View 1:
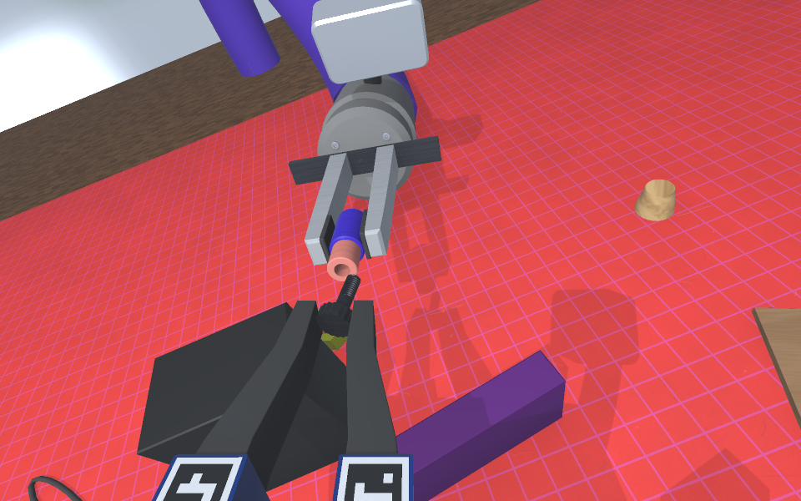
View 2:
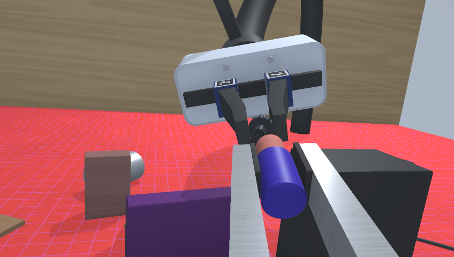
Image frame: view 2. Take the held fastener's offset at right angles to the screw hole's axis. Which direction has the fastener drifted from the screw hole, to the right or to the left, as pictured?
It has drifted to the left.
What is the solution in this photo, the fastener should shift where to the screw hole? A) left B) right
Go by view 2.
B
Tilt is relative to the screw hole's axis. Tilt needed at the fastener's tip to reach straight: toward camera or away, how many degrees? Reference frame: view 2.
Away, 10°
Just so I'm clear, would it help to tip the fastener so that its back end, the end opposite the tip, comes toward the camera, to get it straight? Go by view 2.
Yes
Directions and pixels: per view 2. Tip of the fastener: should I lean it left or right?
Right.
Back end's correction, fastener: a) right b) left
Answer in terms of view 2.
b
